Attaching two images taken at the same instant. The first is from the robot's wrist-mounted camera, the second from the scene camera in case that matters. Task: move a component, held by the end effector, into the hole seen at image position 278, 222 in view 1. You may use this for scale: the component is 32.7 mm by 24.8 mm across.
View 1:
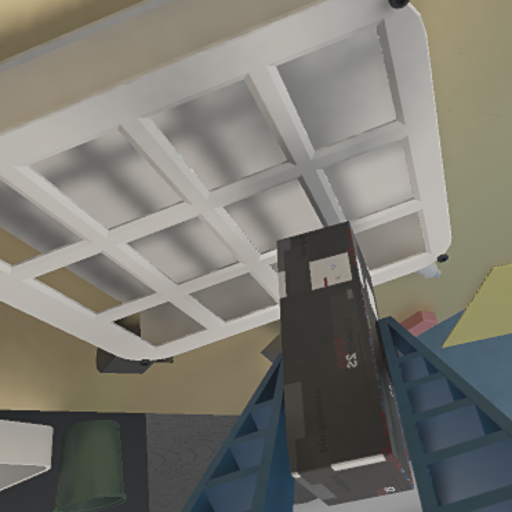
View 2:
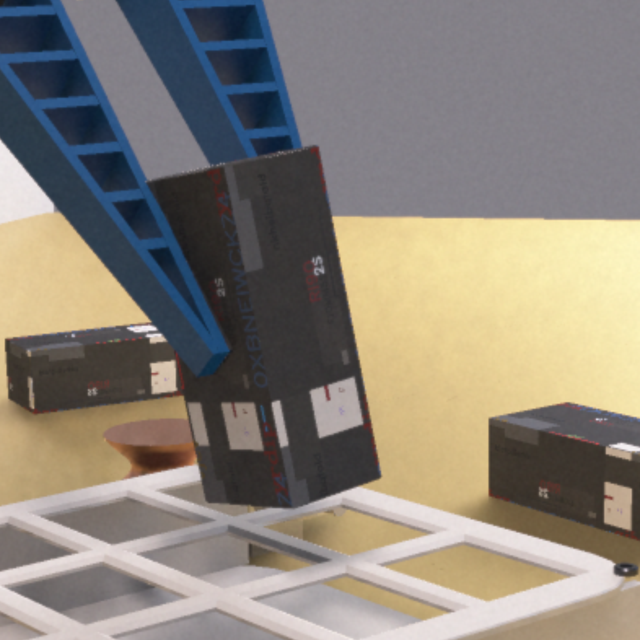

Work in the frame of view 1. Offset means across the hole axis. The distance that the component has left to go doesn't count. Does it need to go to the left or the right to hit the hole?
left
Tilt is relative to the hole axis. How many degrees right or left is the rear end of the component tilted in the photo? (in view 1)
7° left.
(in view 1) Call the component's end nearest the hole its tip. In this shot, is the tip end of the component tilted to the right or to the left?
It's tilted to the right.
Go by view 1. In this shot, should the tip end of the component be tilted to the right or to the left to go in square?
It should be tilted to the left.
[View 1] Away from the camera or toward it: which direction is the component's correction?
Toward the camera.
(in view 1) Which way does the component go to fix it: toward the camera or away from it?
Toward the camera, 8.1 mm.
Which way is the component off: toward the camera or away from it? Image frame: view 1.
Away from the camera, 8.1 mm.
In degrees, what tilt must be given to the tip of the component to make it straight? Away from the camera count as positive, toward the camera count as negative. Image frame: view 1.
-8°
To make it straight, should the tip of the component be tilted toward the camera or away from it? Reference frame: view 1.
The tip should be tilted 8° toward the camera.
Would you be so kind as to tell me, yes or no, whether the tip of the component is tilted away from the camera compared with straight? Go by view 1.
Yes
